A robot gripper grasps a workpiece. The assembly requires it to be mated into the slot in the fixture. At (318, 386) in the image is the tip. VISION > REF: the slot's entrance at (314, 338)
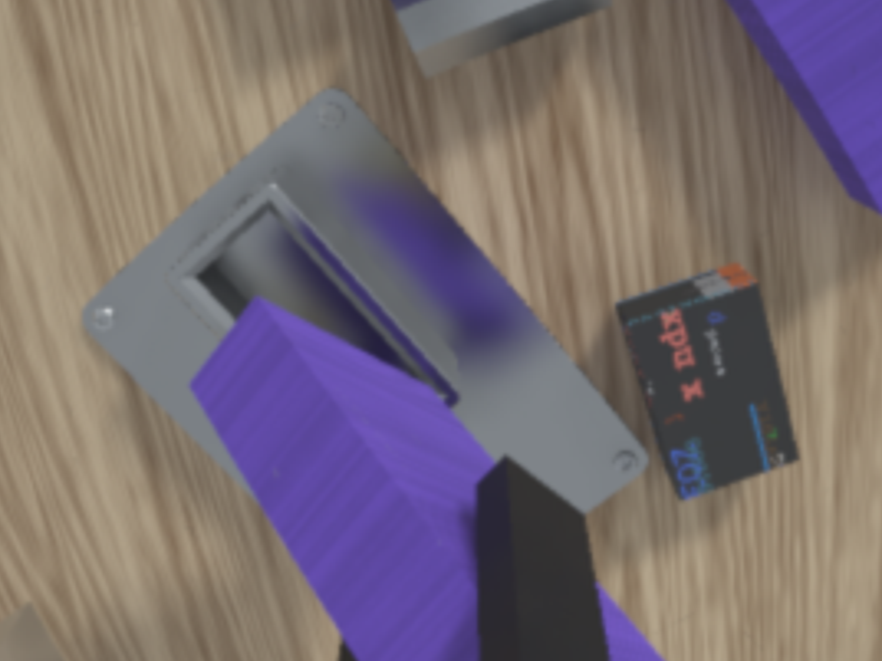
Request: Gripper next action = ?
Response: Tilt the workpiece's rear end 33 degrees left and 12 degrees closer to the camera, pivoting on its tip. Turn it 9 degrees clockwise, as seen from its rear end. Shift the workpiece 3.0 mm left and 2.1 mm closer to the camera. Then slide it straight in.
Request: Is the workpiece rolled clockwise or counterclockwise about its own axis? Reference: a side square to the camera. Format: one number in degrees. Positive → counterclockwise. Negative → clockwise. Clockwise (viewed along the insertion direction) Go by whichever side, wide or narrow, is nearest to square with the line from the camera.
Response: 21
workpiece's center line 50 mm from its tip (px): (454, 567)
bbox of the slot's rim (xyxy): [192, 212, 433, 454]
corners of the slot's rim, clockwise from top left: (192, 279), (268, 212), (433, 396), (357, 454)
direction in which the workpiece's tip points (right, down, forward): [-0.52, -0.62, 0.59]
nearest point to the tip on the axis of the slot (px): (305, 372)
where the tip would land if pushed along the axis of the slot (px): (326, 351)
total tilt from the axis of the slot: 35 degrees
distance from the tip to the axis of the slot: 3.7 mm
